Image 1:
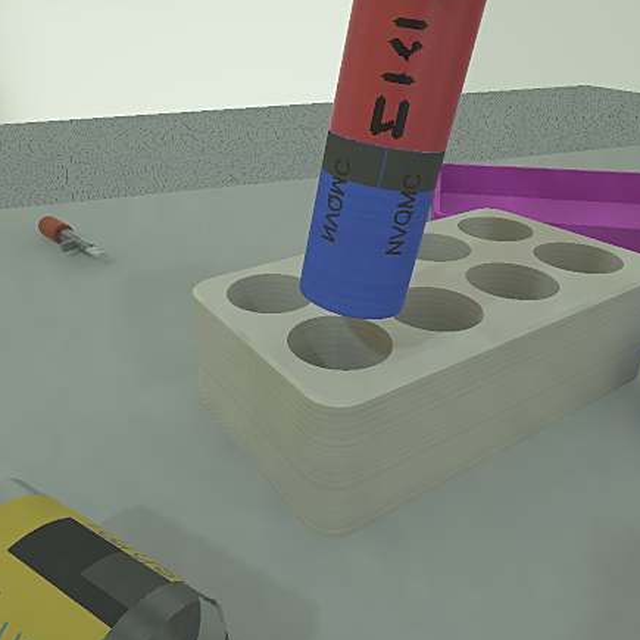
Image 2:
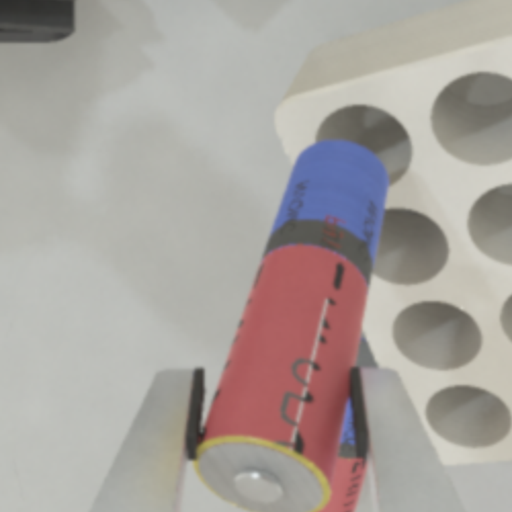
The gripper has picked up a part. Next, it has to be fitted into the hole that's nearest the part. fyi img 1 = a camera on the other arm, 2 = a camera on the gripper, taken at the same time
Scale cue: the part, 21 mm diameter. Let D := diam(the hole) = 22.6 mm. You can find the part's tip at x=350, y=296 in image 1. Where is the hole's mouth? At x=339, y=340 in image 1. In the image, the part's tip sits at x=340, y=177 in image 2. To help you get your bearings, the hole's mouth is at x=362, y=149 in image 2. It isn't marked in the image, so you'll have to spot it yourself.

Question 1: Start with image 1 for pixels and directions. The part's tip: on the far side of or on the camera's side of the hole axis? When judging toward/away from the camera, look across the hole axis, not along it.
Camera's side

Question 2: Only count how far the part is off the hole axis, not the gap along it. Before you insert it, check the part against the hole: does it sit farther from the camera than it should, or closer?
Closer

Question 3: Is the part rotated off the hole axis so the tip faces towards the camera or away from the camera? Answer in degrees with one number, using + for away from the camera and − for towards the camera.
-3

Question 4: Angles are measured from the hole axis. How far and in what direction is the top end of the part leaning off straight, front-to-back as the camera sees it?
3° away from the camera

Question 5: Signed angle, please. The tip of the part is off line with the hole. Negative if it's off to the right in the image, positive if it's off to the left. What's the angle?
9°

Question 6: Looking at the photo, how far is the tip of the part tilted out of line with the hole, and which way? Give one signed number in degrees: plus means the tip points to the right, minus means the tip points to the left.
-9°
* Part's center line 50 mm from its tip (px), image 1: x=412, y=26
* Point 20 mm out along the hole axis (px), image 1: x=343, y=254
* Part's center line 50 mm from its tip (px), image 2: x=289, y=368
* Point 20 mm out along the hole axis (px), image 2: x=348, y=194
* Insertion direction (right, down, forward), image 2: [0.24, -0.44, 0.86]
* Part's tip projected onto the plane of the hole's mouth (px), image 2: x=350, y=150
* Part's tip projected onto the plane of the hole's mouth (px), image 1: x=347, y=347

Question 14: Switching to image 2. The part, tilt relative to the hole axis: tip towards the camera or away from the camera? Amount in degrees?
Towards, 9°

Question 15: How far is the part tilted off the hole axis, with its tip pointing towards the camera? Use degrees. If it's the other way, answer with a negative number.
9
